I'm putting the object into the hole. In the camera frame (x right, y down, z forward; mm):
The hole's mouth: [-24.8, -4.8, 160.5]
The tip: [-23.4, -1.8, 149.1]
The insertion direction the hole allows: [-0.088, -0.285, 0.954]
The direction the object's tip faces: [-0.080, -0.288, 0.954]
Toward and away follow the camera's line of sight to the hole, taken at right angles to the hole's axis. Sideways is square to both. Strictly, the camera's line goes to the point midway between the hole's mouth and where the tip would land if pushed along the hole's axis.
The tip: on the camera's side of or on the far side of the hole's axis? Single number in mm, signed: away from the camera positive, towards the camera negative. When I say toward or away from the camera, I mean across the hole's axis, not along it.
-0.4
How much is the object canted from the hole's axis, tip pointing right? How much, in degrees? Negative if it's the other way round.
0
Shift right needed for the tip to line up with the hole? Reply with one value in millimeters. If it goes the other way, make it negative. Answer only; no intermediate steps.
-0.2
